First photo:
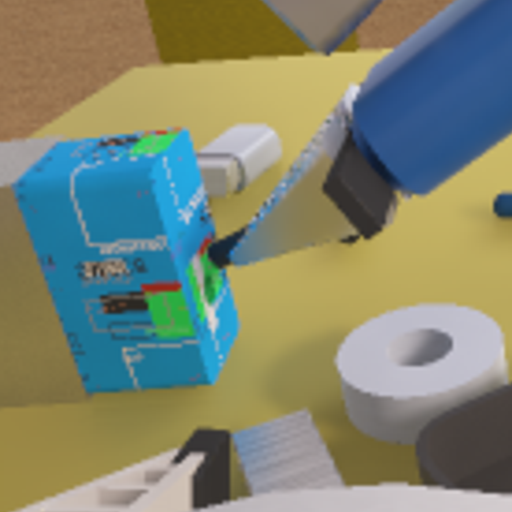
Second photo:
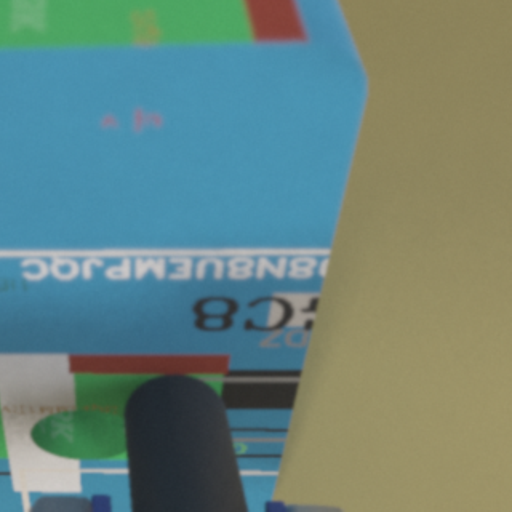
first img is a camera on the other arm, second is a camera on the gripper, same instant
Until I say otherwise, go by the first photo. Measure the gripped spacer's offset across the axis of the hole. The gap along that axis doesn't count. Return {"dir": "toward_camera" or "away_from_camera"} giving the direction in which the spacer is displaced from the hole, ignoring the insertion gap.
{"dir": "away_from_camera"}
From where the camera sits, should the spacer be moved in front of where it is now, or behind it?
in front
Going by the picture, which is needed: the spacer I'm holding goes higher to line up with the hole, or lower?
lower
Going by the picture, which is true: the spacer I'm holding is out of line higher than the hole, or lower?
higher
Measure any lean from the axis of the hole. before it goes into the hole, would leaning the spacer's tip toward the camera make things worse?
no
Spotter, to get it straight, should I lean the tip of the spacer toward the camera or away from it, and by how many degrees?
Toward the camera, 10°
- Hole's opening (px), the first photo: x=209, y=290
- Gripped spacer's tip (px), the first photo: x=215, y=257
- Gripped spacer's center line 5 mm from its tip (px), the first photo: x=228, y=250
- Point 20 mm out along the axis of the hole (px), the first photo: x=271, y=284
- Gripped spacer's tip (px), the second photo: x=174, y=416
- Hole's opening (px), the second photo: x=83, y=436
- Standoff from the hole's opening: 1.7 mm
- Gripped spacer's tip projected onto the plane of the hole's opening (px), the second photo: x=172, y=396
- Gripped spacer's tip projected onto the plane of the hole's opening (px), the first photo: x=210, y=257
